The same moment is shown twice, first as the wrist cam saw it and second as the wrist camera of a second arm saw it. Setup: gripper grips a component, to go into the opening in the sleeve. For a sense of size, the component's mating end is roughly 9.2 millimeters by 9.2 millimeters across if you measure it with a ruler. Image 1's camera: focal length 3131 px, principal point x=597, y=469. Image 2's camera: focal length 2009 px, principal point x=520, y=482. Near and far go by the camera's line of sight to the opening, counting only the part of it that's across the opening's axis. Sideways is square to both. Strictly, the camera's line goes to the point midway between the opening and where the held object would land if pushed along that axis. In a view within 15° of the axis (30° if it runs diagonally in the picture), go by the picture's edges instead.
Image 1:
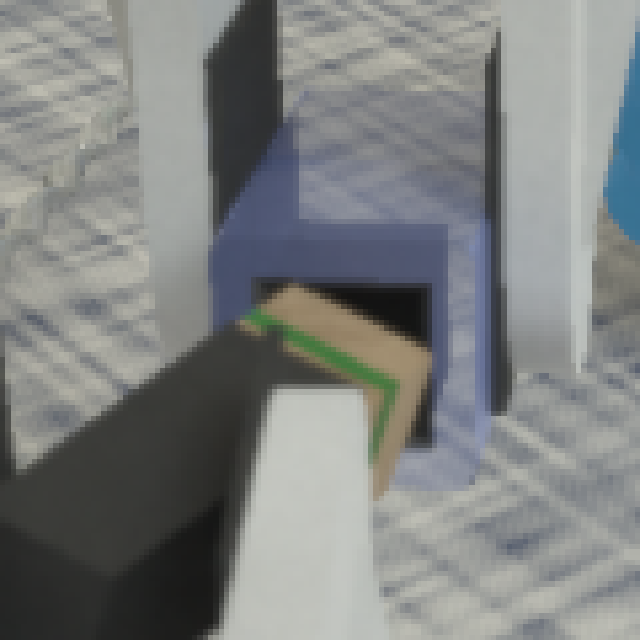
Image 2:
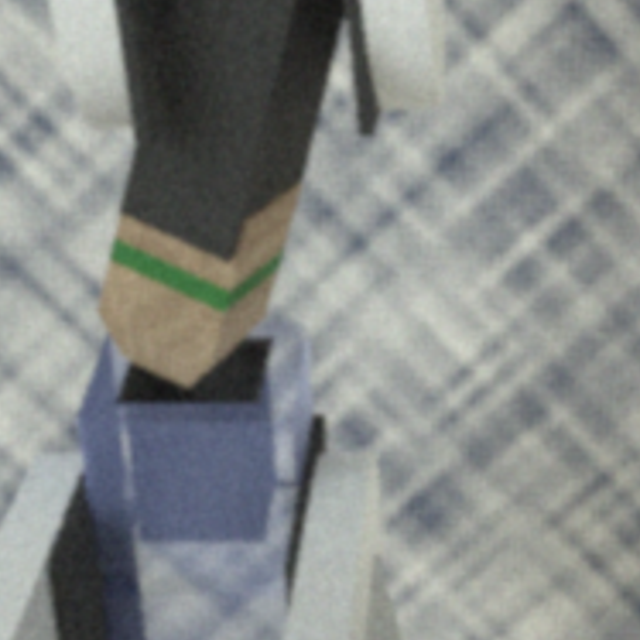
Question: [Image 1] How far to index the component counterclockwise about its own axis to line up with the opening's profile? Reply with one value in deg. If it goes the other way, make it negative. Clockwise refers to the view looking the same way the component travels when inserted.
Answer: +19
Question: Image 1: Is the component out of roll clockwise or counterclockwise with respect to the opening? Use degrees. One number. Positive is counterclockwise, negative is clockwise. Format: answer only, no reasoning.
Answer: -19
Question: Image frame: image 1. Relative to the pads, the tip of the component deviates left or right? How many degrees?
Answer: Right, 22°
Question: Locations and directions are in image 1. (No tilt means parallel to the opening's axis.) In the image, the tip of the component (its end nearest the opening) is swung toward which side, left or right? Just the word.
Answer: right
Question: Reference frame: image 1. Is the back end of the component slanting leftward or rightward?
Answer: It slants leftward.
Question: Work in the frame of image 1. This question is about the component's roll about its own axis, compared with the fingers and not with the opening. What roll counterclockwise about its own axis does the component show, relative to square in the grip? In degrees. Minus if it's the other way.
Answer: -19
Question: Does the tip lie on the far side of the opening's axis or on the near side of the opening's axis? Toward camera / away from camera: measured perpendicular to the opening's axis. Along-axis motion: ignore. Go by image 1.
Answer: Near side
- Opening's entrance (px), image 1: x=343, y=365
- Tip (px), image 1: x=369, y=368
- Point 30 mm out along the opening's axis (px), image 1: x=252, y=582
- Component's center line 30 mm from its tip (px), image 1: x=105, y=563
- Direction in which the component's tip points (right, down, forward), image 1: [0.37, -0.35, 0.86]
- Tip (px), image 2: x=172, y=357
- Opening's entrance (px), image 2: x=196, y=369
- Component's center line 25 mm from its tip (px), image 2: x=251, y=48
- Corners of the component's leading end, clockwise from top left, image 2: x=121, y=356, x=156, y=329, x=220, y=359, x=187, y=387
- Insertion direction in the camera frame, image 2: [0.00, 0.85, 0.53]
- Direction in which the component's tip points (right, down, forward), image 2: [-0.30, 0.80, 0.51]
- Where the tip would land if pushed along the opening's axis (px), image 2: x=173, y=371
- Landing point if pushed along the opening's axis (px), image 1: x=372, y=360
